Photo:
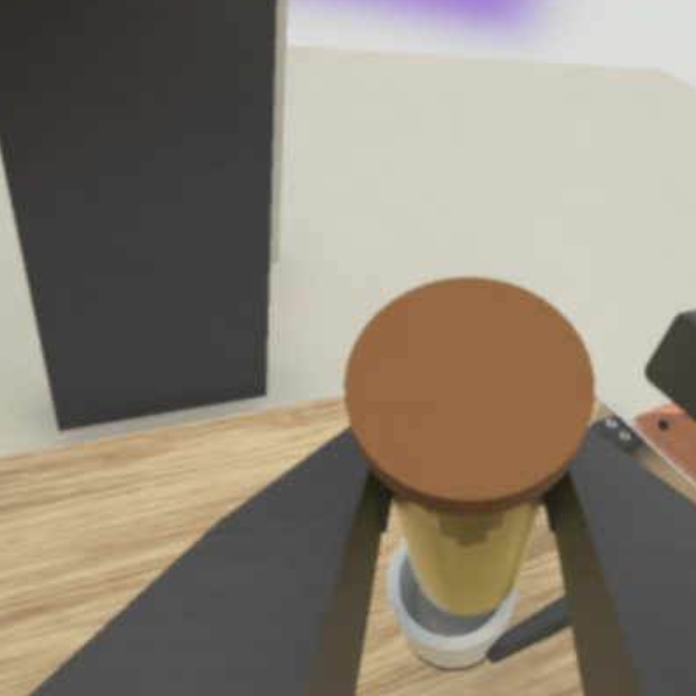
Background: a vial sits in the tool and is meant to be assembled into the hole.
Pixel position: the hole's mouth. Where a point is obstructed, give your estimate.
(451, 580)

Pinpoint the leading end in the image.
(466, 559)

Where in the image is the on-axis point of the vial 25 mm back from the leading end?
(467, 531)

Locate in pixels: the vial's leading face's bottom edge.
(466, 610)

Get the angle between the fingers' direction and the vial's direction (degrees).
50

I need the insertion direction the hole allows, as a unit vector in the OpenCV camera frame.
[0.00, 0.48, 0.88]

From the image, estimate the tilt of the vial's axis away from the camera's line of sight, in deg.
13

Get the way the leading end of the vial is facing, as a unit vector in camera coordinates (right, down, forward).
[0.00, 0.48, 0.88]

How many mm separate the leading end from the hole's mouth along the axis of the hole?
Hard to tell from nearly end-on: about 26 to 48 mm. A side view would settle it.

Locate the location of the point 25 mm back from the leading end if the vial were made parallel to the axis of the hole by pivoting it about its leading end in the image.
(467, 531)

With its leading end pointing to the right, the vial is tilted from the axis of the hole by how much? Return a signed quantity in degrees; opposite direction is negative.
0
